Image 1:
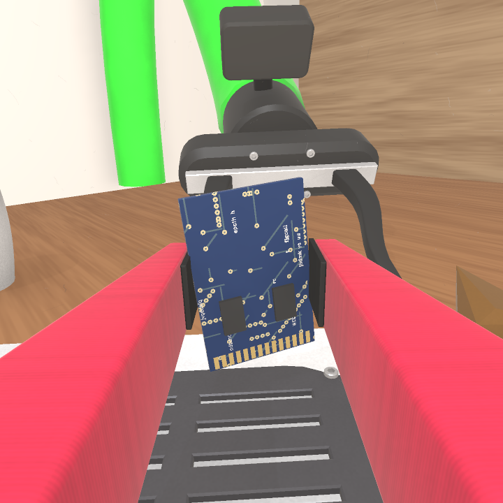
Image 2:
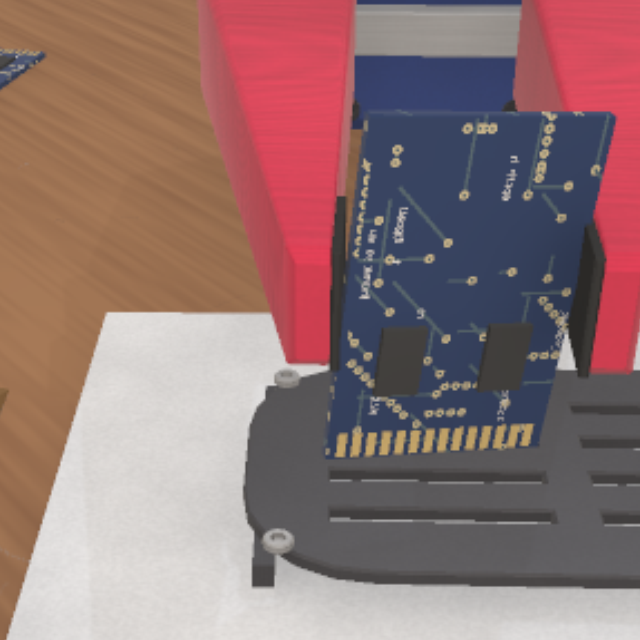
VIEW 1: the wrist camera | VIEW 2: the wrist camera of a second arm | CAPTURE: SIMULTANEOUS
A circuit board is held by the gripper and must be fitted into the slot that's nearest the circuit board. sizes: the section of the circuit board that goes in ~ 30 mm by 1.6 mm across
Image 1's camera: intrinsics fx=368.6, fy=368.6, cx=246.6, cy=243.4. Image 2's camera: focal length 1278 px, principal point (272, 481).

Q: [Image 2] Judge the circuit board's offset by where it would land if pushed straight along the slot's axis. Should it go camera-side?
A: No.
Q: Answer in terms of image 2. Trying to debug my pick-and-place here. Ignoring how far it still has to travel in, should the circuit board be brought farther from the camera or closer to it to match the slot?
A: Farther
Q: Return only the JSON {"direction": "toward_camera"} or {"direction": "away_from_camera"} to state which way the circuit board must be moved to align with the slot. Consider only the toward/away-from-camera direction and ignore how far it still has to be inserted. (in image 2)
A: {"direction": "away_from_camera"}
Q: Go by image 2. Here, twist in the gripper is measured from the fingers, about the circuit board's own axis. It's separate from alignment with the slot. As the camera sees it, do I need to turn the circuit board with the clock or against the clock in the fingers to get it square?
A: with
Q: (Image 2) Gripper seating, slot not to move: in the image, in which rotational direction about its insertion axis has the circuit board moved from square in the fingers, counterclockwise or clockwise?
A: Counterclockwise
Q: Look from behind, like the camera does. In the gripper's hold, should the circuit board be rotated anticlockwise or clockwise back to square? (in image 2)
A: It should be rotated clockwise by 17 degrees.
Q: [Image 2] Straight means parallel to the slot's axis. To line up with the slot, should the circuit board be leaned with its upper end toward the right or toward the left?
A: Its upper end should be leaned toward the left.
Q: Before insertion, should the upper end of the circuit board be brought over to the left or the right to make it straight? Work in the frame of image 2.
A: left
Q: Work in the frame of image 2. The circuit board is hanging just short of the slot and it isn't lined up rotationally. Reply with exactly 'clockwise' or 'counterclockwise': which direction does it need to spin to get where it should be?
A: clockwise
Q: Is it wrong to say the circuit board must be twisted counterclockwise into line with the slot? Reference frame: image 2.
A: Yes
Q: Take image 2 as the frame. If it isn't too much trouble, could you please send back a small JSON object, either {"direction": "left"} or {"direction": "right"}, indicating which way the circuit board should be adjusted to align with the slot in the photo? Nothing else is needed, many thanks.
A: {"direction": "right"}
